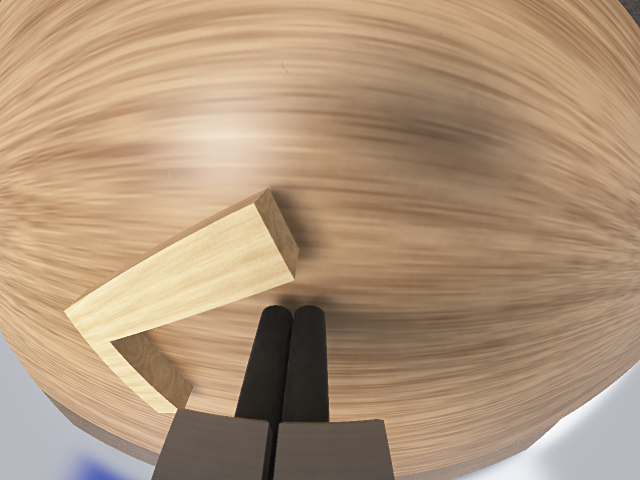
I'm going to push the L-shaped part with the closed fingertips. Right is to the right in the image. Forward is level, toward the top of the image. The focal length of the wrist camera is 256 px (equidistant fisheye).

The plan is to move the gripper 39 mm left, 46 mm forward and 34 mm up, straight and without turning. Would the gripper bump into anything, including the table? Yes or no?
Yes

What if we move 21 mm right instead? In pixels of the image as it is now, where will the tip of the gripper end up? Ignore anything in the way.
(351, 325)
